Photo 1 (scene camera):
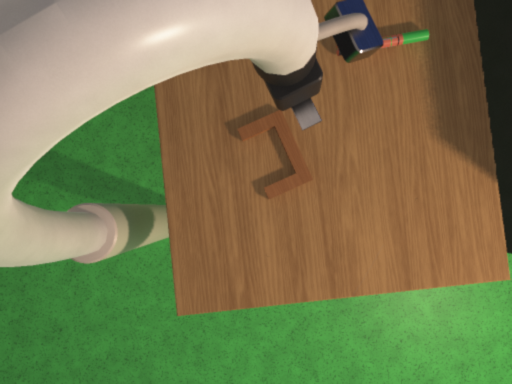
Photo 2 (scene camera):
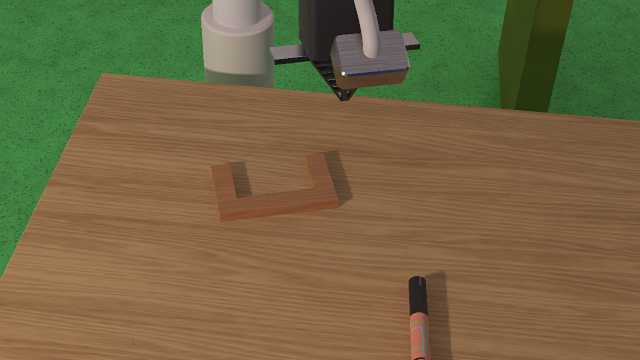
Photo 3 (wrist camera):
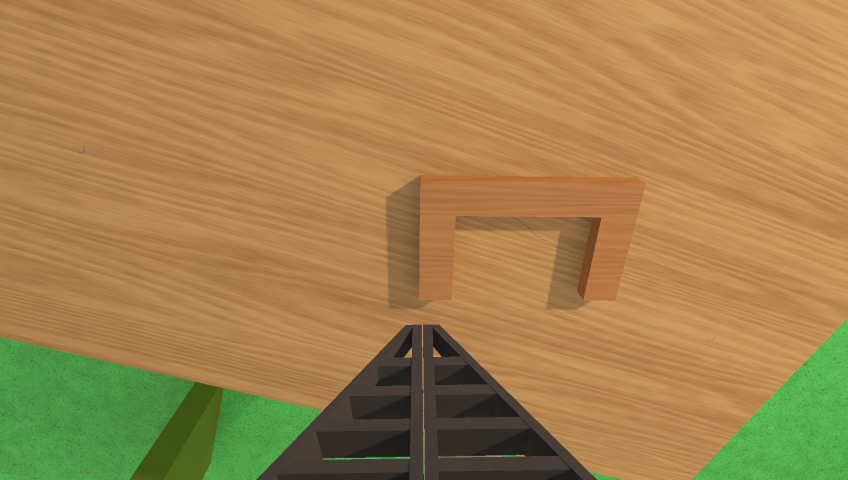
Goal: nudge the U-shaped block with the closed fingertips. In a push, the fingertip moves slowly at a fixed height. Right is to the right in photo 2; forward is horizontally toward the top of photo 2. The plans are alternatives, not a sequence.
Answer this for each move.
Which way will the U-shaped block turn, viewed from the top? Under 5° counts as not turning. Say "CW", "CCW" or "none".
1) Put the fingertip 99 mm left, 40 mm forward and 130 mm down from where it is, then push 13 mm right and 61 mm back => CCW
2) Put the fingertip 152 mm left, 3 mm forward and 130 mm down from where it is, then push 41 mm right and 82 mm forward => CW
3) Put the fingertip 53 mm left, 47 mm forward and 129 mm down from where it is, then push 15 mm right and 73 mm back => CW
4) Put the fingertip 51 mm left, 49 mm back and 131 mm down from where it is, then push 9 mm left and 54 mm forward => none
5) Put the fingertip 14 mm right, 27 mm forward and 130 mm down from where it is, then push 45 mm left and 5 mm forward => CCW
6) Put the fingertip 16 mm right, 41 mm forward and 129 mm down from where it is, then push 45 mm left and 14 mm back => none
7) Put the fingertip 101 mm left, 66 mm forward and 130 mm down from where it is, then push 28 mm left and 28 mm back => CCW
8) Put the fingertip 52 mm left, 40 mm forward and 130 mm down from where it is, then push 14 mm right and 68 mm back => CW
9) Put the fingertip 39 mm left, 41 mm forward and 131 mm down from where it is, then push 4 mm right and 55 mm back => CW
